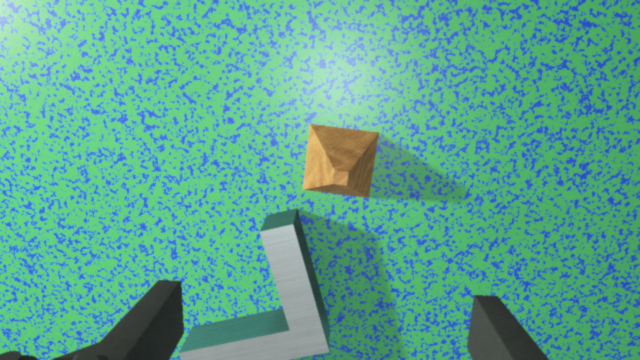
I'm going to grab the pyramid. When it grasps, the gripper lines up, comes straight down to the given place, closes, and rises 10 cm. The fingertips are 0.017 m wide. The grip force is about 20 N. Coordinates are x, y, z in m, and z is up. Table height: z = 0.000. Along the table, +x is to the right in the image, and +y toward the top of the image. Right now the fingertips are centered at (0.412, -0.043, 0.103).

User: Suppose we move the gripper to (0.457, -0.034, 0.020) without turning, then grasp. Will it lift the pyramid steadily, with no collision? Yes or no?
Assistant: No

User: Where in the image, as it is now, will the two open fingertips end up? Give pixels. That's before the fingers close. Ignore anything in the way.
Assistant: (341, 192) and (519, 199)
